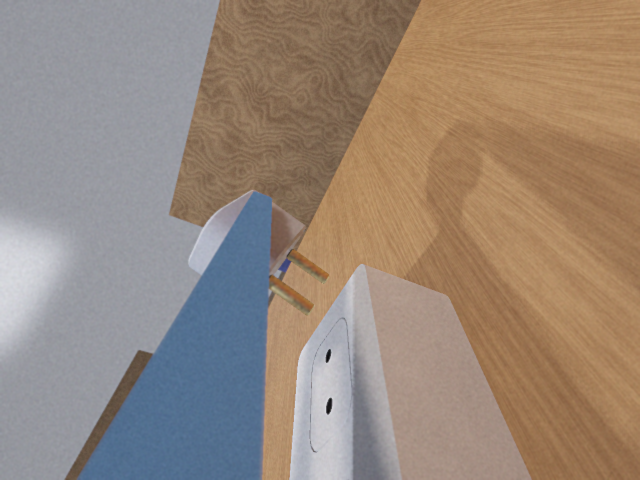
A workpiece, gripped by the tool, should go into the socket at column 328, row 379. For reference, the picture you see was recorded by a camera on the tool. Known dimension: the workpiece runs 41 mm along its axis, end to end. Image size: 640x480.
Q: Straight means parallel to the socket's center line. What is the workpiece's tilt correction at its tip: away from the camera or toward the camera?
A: The tip needs 8° away from the camera.
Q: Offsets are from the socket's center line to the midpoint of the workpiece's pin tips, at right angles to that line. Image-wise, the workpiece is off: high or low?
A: High
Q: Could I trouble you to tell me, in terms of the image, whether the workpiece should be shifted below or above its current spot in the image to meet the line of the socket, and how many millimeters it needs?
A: Below, 26 mm
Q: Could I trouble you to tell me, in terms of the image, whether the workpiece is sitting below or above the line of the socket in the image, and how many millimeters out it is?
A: Above, 26 mm
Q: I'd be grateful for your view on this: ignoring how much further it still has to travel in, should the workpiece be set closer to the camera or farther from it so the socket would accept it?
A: farther
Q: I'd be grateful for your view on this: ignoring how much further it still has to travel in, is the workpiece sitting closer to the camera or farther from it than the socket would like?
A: closer
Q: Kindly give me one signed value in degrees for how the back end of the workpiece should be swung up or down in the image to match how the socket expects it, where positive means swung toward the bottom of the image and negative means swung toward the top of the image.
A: +18°
